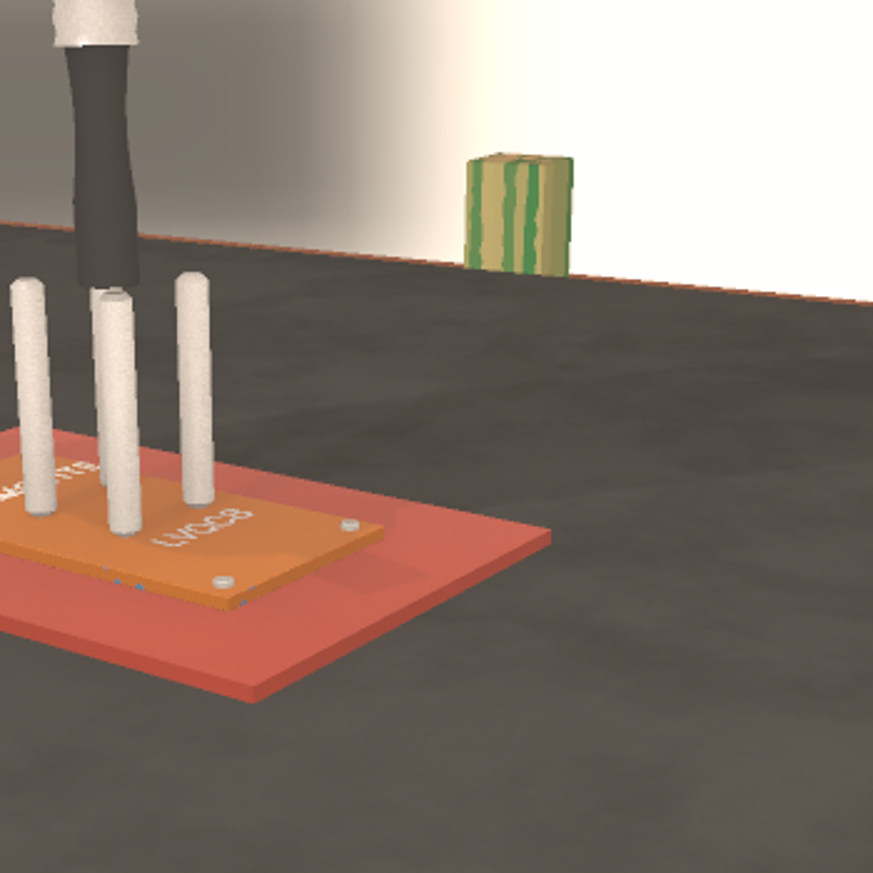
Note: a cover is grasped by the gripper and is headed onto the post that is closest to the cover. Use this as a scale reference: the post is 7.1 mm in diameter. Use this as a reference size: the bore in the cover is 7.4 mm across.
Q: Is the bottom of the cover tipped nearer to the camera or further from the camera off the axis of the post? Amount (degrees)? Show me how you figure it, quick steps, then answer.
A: If it were straight, the cover would be seen about 79° from end-on
It's seen about 83° from end-on
Its top leans 83 - 79 = 4° further from the camera, so its bottom points nearer to the camera
Answer: Nearer, 4 degrees
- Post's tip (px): [114, 292]
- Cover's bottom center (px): [108, 284]
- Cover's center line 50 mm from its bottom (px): [95, 31]
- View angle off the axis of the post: 79 degrees
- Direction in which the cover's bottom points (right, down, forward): [0.02, 0.95, 0.32]
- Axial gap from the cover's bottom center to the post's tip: 1.4 mm
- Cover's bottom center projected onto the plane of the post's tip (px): [109, 291]
